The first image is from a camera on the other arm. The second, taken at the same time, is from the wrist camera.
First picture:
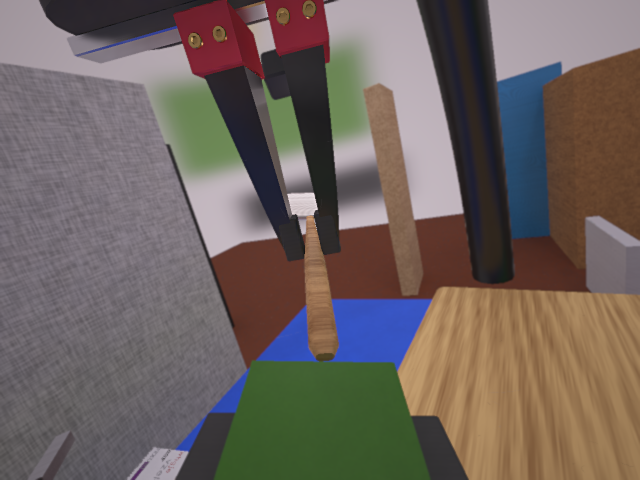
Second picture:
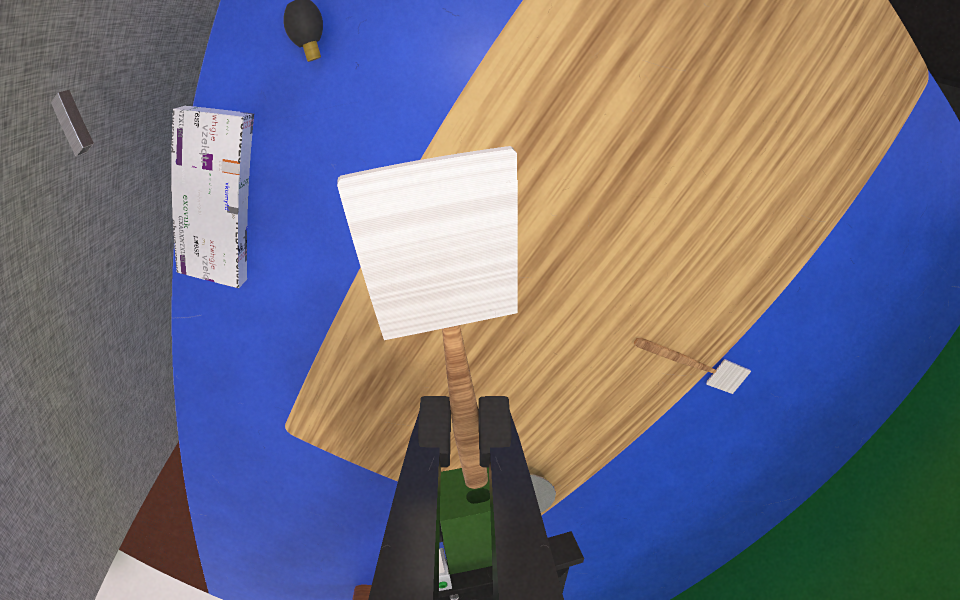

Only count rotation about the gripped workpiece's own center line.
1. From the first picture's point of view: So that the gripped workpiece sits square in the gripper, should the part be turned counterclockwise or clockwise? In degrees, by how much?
12° counterclockwise
